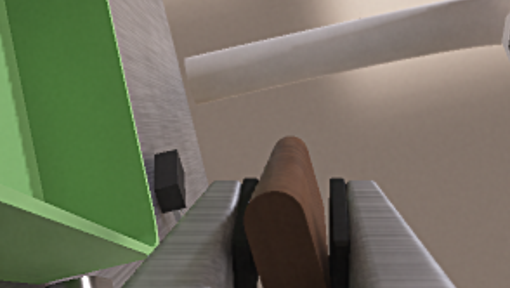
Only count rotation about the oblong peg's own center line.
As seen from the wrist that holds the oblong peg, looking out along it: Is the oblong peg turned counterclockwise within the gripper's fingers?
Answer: yes
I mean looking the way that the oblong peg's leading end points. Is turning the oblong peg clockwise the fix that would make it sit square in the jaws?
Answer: yes
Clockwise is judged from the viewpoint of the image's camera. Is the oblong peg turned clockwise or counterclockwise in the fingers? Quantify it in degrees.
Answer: 15.8° counterclockwise
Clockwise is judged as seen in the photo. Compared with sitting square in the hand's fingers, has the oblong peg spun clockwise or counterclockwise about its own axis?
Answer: counterclockwise
